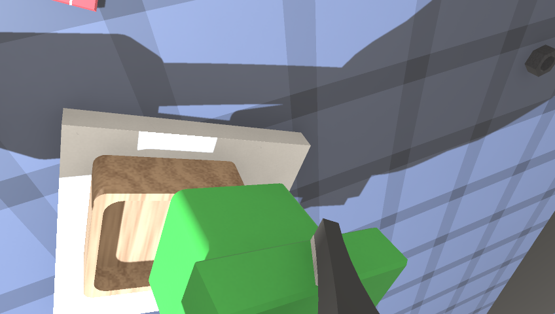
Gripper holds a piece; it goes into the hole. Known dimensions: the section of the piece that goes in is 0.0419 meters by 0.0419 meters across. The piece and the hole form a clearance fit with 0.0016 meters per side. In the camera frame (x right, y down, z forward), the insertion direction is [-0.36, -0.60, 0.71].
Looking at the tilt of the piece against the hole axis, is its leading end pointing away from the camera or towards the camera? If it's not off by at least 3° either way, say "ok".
ok
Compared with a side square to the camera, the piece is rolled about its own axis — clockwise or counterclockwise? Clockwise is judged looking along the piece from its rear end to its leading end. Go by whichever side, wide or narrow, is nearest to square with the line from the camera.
Clockwise
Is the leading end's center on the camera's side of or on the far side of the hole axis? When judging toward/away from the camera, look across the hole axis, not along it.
Camera's side
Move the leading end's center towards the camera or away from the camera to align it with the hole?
Away
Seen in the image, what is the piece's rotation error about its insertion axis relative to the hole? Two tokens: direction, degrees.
clockwise 2.1
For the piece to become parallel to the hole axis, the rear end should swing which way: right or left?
Left
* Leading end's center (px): x=219, y=233
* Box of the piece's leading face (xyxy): [146, 182, 287, 286]
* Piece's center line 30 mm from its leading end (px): x=259, y=305
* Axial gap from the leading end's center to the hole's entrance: 7 mm
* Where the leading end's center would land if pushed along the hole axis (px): x=214, y=218
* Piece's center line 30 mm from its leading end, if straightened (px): x=245, y=311
